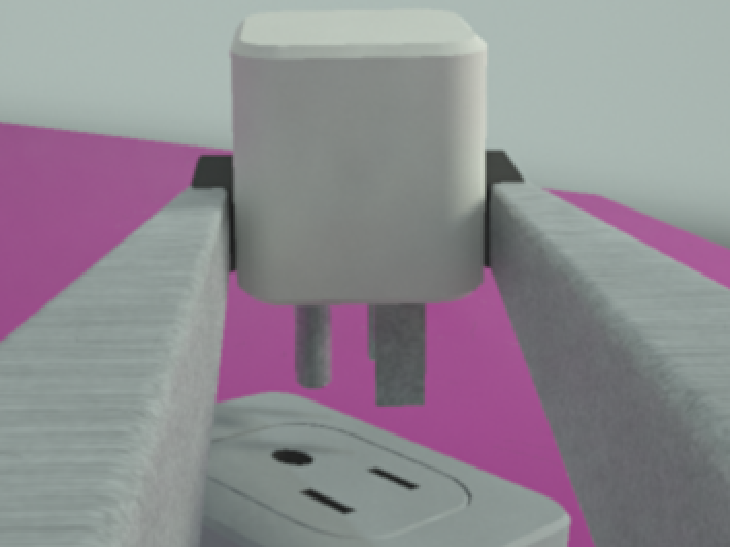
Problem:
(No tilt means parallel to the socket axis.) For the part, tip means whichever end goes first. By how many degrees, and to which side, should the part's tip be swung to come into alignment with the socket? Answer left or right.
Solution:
7 degrees, left

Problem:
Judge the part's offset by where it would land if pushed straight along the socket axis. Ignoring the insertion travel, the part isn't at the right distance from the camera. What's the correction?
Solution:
Bring it closer to the camera.

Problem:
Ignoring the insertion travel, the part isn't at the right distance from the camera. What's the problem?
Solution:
It's too far from the camera.

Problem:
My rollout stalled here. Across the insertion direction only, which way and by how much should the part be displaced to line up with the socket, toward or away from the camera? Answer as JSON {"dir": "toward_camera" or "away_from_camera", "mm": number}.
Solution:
{"dir": "toward_camera", "mm": 14.8}

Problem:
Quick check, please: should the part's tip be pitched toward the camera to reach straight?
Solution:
Yes

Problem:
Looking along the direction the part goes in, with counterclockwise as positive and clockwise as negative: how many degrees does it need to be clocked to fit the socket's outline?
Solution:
-43°

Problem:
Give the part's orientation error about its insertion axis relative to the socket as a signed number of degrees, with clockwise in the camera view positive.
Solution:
-43°

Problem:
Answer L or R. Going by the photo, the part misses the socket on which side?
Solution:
R
